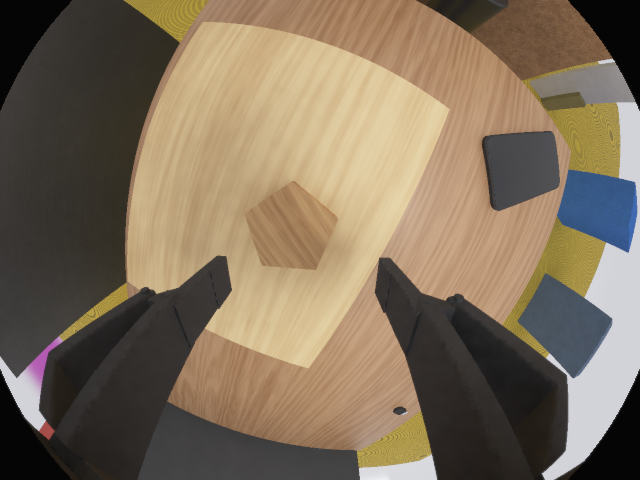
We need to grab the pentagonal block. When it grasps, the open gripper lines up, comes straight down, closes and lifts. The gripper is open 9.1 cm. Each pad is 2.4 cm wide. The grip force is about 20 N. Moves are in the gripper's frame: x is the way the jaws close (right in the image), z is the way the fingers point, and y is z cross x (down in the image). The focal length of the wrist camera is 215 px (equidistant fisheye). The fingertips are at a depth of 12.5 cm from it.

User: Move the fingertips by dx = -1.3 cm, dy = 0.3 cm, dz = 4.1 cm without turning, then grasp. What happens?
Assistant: The fingers miss it, and close on air.

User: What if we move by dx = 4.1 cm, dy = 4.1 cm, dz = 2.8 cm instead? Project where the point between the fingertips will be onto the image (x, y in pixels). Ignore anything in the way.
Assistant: (357, 305)

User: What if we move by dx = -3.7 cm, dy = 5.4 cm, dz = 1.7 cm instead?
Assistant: (258, 324)

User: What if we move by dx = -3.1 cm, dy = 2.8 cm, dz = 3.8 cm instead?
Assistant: (267, 285)

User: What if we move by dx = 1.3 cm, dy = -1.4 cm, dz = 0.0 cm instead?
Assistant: (323, 254)
